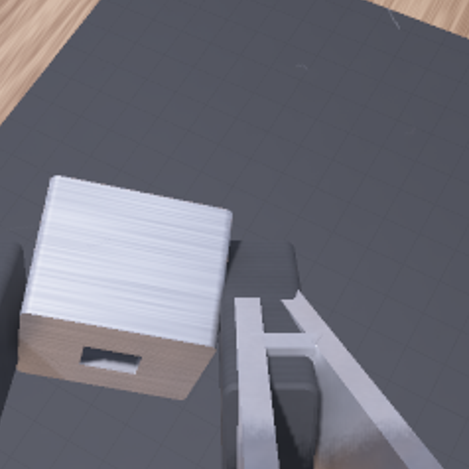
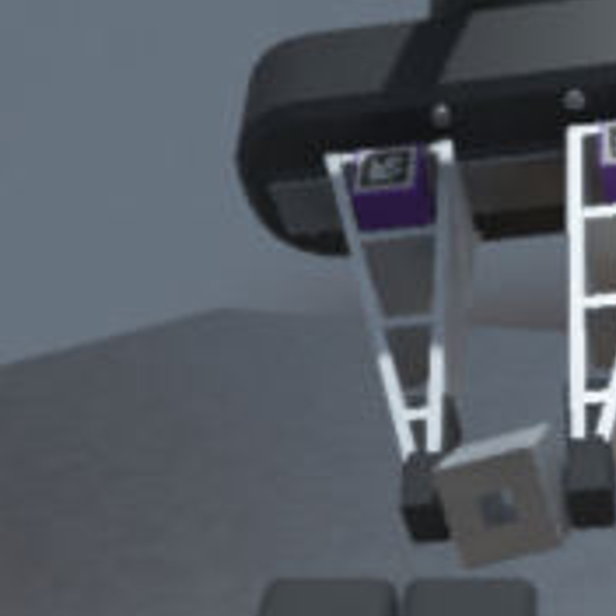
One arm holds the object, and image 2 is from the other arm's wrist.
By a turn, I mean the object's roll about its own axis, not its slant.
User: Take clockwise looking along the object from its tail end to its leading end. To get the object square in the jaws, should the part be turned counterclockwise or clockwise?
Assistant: Counterclockwise
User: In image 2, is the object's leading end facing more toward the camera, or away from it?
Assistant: Toward
